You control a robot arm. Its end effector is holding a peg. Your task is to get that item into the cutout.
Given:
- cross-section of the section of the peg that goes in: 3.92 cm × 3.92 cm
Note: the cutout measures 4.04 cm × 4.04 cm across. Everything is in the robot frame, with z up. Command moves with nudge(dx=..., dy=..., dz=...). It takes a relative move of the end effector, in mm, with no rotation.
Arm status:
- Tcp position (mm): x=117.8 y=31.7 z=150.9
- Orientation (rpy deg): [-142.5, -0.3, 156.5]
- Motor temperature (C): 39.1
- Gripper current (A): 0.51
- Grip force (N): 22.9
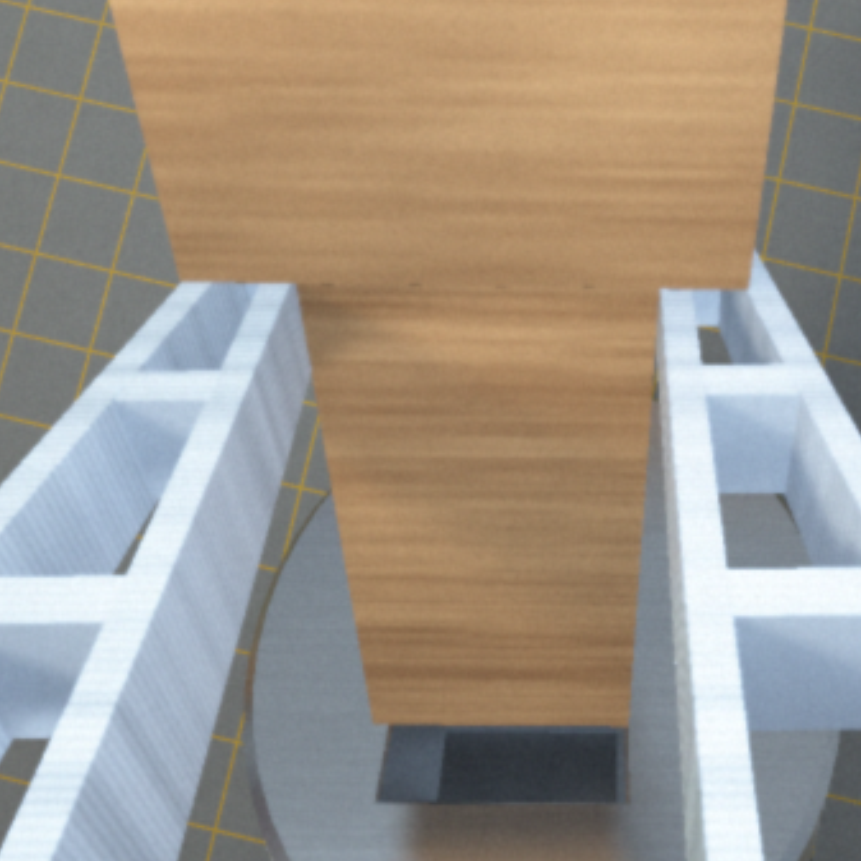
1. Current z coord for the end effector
150.9

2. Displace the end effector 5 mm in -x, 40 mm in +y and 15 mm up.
nudge(dx=-5.0, dy=40.0, dz=15.0)
